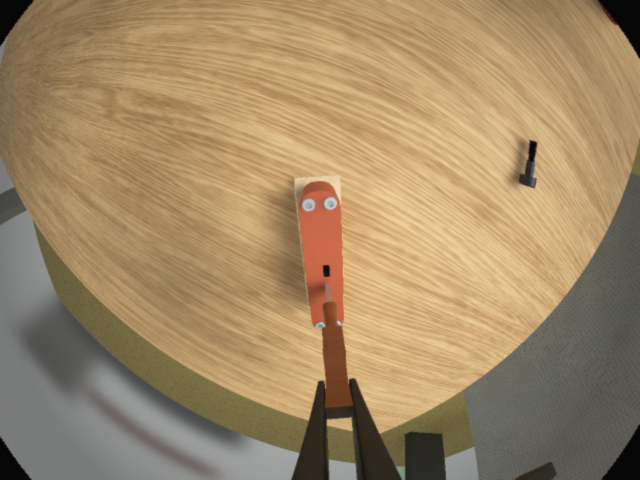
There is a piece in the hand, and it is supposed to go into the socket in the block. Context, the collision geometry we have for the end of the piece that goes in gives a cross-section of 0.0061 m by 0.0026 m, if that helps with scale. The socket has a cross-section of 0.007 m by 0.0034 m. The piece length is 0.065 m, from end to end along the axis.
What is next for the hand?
Swing the piece's back end 2 degrees nearer to the camera, pivoting on its tip. Move the piece 9.0 mm nearer to the camera. Then slide it straight in.
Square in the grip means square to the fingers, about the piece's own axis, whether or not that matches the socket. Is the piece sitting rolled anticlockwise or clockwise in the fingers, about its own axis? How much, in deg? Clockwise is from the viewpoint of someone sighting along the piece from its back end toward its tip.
0 degrees
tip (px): (327, 288)
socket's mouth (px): (326, 271)
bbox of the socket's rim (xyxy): [322, 264, 330, 277]
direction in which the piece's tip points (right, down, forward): [-0.02, -0.46, 0.89]
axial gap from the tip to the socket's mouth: 2.1 mm
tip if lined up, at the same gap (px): (326, 273)
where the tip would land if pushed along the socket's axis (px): (327, 285)
